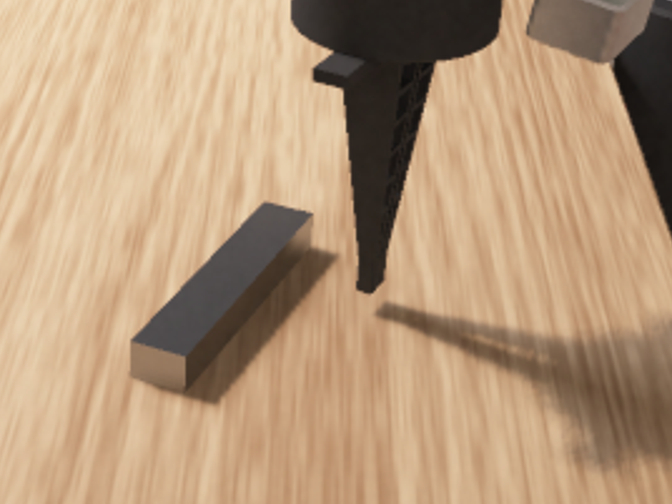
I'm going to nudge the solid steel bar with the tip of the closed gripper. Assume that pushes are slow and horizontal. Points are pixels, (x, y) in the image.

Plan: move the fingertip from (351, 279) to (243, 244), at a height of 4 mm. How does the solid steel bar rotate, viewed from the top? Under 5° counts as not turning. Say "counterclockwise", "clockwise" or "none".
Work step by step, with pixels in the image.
In the image, it goes mostly left.
The center of mass is at (227, 290). Projected to the push's height, it's at (227, 299).
The push's line passes above the center of mass.
Pushing left, above the center of mass, turns it counterclockwise.
Answer: counterclockwise
